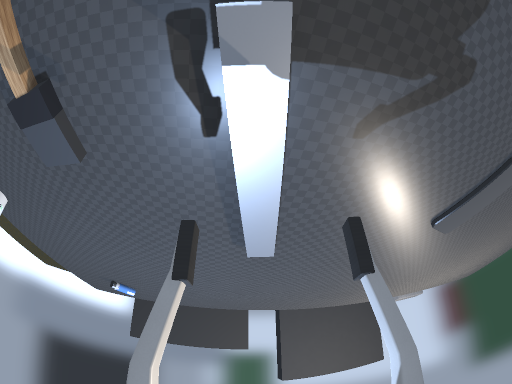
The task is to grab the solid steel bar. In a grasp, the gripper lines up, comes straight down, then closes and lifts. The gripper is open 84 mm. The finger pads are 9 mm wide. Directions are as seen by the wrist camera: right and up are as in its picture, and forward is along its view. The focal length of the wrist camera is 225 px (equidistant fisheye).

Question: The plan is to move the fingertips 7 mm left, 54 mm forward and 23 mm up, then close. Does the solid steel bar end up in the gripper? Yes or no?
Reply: Yes
